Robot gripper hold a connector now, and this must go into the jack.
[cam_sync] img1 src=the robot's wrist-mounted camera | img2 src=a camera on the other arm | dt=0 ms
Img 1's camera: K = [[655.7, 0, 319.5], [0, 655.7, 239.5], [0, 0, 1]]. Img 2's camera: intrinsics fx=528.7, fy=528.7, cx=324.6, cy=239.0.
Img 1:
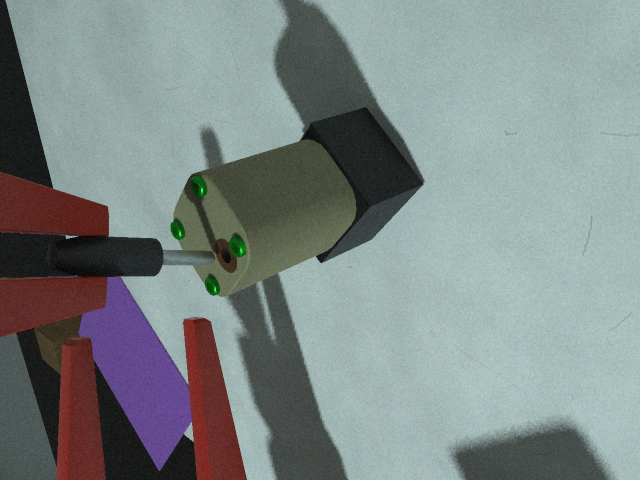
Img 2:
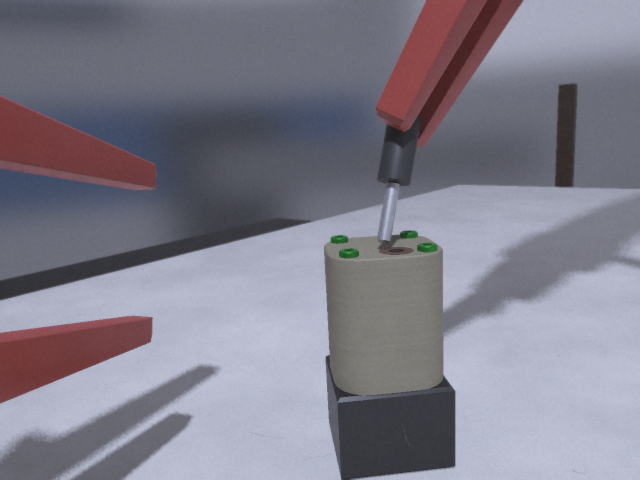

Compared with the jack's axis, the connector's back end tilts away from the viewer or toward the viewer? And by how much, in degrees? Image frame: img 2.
away, 18°

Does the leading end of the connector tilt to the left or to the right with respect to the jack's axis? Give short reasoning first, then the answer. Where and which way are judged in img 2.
Leading end at (383, 242)
30 mm back along its center line: (400, 142)
If it were straight, that would be at (380, 137)
The difference has a component of 20.0 px to the right
At about 3.53 px/mm, that's 20.0 / 3.53 = 5.7 mm
Its back end leans asin(5.7 / 30) = 11° that way, so its leading end points to the left
Answer: left

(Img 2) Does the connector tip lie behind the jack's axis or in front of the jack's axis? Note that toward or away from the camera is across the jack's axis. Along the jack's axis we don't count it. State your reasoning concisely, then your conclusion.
Img 2: leading end at (383, 242), jack at (396, 250)
Img 1: leading end at (211, 258), jack at (226, 255)
Let g be the gap along the axis, d the offset away from img 2's camera, and s the offset to the right in img 2
s ≈ -3.6 mm
In img 2 it looks 2.5 mm out along the axis: 0.97 g + 0.23 d = 2.5
In img 1 it looks -0.8 mm across the axis (down is positive): -0.99 d - 0.12 s = -0.8
Solving: g = 2.3 mm, d = 1.2 mm
Answer: behind
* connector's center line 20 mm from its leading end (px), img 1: (146, 257)
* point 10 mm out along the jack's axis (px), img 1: (194, 268)
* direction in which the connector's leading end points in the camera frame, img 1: [0.71, 0.03, 0.70]
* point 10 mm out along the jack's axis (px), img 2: (395, 216)
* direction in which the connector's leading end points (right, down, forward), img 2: [-0.17, 0.98, -0.08]
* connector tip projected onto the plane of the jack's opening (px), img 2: (383, 250)
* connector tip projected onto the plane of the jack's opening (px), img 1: (218, 255)

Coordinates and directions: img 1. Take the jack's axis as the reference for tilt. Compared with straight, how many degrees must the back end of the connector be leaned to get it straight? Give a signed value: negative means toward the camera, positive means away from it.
+9°

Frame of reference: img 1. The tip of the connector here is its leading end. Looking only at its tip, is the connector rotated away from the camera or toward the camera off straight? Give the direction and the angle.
Away from the camera, 9°
